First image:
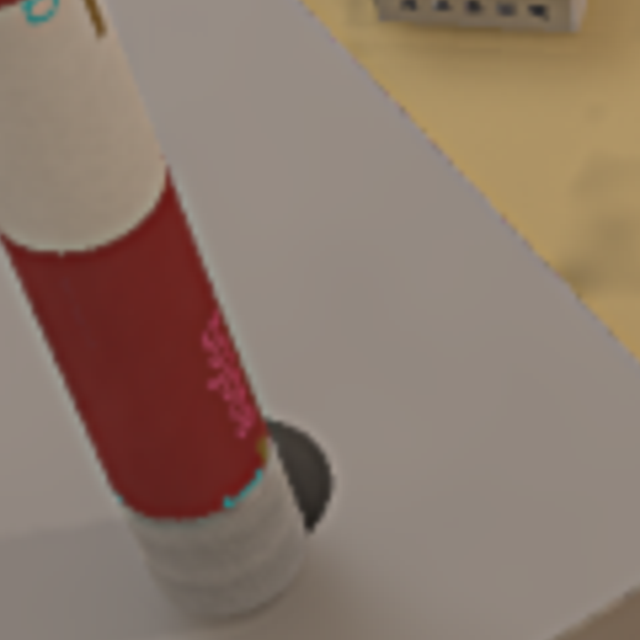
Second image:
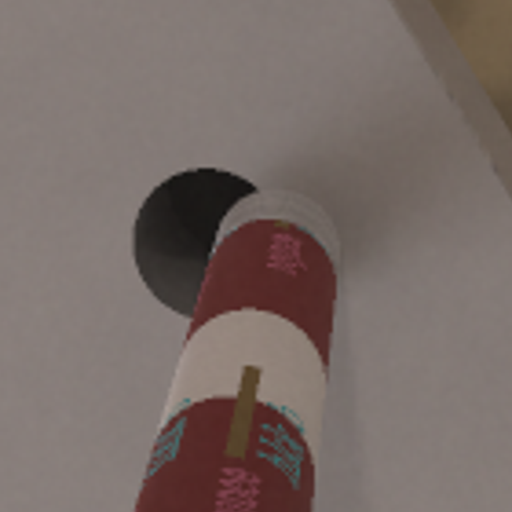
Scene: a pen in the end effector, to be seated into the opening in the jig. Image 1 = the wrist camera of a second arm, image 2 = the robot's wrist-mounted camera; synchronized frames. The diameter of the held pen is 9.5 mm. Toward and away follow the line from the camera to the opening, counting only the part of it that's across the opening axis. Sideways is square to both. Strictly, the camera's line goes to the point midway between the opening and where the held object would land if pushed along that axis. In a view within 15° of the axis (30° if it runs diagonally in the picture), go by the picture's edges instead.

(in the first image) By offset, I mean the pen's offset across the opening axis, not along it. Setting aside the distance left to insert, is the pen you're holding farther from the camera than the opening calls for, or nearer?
Nearer

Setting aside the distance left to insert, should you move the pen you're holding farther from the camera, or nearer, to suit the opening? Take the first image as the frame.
Farther

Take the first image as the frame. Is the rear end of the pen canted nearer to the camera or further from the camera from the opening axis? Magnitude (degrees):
1° nearer

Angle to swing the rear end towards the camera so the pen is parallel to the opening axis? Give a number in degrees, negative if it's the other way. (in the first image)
-1

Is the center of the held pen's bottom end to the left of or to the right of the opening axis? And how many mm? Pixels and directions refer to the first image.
1.5 mm left

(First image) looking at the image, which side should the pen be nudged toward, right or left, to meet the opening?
right
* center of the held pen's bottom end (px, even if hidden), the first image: (231, 559)
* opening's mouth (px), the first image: (236, 492)
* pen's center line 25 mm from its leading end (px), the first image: (129, 312)
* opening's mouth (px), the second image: (209, 245)
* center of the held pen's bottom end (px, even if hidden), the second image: (278, 248)
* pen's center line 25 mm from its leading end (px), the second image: (261, 334)
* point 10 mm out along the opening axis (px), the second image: (196, 273)
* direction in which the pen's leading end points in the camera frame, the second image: [-0.04, -0.43, 0.90]
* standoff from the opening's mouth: 0.3 mm
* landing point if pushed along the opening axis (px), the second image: (278, 247)
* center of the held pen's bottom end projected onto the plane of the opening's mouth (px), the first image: (232, 562)

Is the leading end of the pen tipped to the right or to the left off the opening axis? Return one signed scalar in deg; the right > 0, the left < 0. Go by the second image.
-1
